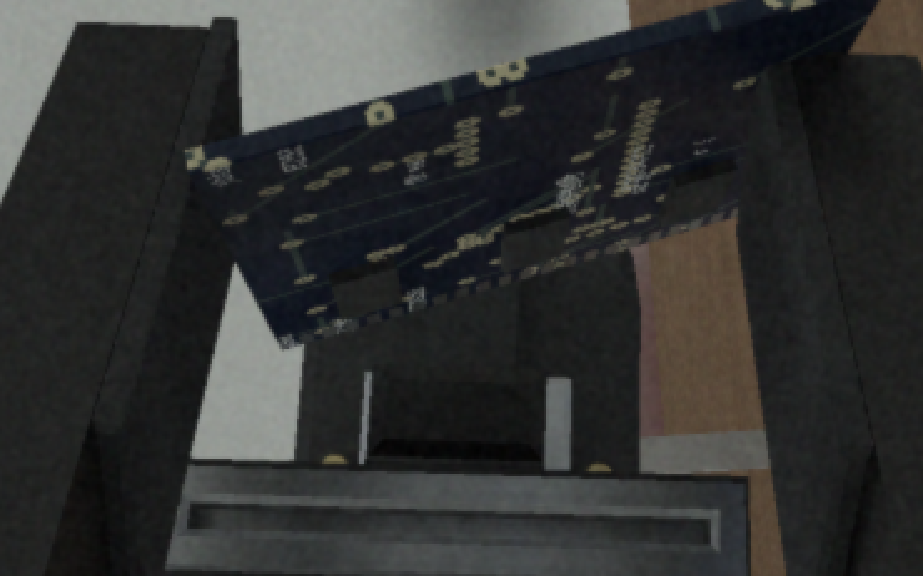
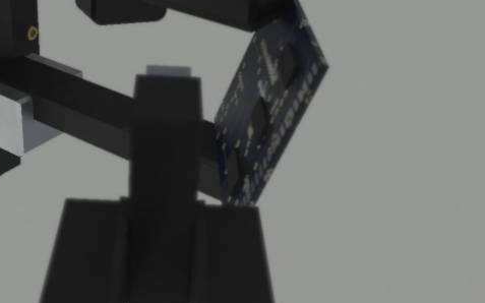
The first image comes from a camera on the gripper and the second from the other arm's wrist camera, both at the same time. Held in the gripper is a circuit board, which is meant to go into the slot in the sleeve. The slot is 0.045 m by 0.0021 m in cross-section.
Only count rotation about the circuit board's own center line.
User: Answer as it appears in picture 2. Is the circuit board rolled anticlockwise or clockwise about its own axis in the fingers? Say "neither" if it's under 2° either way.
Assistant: clockwise

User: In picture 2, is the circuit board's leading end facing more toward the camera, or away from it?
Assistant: toward
